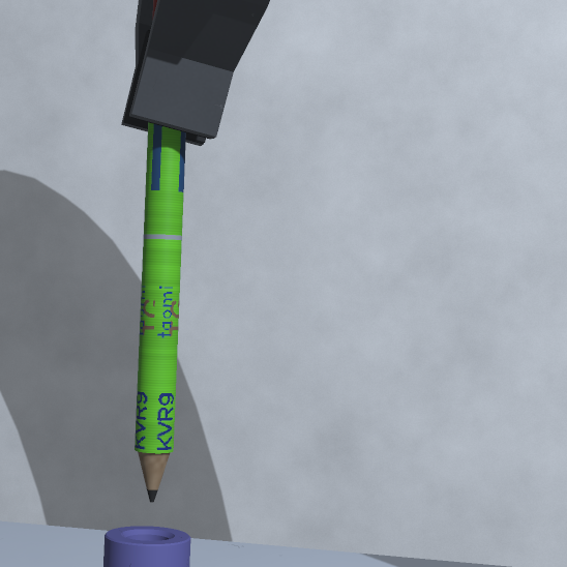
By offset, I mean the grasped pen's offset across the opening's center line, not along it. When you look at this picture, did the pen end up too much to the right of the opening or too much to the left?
right
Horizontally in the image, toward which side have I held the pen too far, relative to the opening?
The right.
